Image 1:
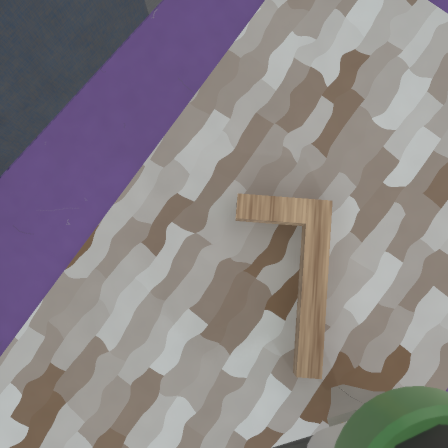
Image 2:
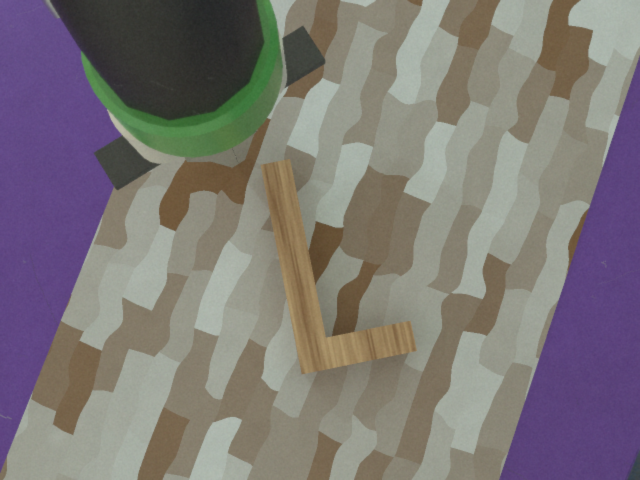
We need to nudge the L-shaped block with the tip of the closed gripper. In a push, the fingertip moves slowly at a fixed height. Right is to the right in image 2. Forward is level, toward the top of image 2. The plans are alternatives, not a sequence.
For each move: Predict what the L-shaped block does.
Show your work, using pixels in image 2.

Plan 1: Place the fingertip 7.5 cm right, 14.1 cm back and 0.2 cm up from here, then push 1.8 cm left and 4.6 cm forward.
Center of mass: (317, 288)
Path: (360, 395) to (328, 314)
Looking along the push, its line passes 0.1 cm right of the center of mass.
That leaves almost no lever to turn it.
Answer: It slides along with almost no turn.

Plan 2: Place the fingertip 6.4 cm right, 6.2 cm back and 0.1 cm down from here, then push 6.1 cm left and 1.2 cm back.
Center of mass: (317, 288)
Path: (341, 258) to (236, 279)
Looking along the push, its line passes 1.5 cm right of the center of mass.
Pushing on the right turns it counterclockwise.
Answer: It slides, and turns counterclockwise by about 30° (seen from above).

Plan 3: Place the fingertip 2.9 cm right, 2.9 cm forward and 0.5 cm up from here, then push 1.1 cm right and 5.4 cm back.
Center of mass: (317, 288)
Path: (280, 104) to (299, 194)
The line of the push goes through the center of mass.
That leaves almost no lever to turn it.
Answer: It slides along with almost no turn.

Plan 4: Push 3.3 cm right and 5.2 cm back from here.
Center of mass: (317, 288)
Path: (233, 154) to (287, 241)
The line of the push goes through the center of mass.
The fingertip meets that side 69° from head-on, so it slides along it, and the force ends up left of the center of mass.
That turns it clockwise.
Answer: It slides, and turns clockwise by about 15° (seen from above).

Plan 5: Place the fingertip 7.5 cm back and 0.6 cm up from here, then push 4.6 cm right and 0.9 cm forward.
Center of mass: (317, 288)
Path: (231, 279) to (311, 263)
Looking along the push, its line passes 1.5 cm left of the center of mass.
Pushing on the left turns it clockwise.
Answer: It slides, and turns clockwise by about 15° (seen from above).

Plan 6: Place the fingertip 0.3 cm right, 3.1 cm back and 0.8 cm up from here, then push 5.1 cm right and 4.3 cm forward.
Center of mass: (317, 288)
Path: (236, 204) to (324, 132)
Looking along the push, its line passes 6.8 cm left of the center of mass.
Pushing on the left turns it clockwise.
Answer: It slides, and turns clockwise by about 20° (seen from above).
